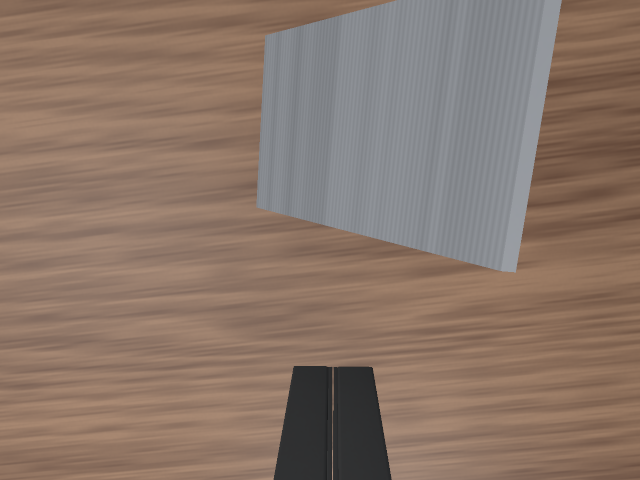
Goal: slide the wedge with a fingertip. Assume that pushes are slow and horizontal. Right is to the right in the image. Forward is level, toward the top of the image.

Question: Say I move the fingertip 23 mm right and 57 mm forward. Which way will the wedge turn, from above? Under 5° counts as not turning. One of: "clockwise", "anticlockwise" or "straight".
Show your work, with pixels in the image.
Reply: The push goes from (332, 381) to (434, 152).
In the image, it goes mostly up.
The center of mass is at (389, 130). Projected to the push's height, it's at (382, 133).
The push's line passes right of the center of mass.
Pushing up, right of the center of mass, turns it counterclockwise.
Answer: anticlockwise
